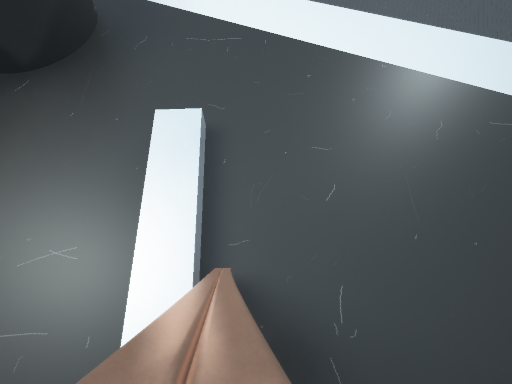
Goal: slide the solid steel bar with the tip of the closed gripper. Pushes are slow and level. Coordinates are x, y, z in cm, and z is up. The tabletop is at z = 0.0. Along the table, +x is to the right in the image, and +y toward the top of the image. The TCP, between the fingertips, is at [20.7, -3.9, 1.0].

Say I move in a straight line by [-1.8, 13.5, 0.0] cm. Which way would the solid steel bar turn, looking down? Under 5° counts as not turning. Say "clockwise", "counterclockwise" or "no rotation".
no rotation

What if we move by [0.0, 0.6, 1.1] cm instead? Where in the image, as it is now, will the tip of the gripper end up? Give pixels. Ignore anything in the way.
[221, 259]
